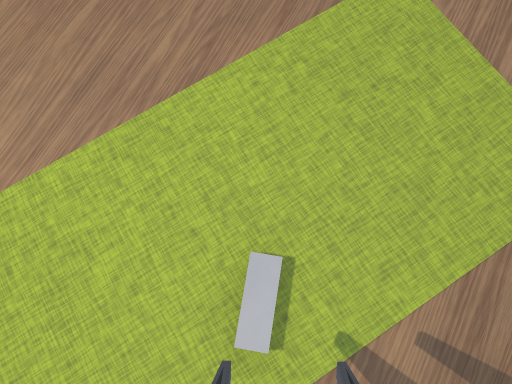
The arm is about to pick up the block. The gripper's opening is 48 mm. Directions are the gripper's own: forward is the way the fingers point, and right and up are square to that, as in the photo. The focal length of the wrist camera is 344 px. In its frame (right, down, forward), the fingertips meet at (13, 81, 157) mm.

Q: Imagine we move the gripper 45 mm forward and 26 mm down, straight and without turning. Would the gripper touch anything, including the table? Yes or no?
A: No
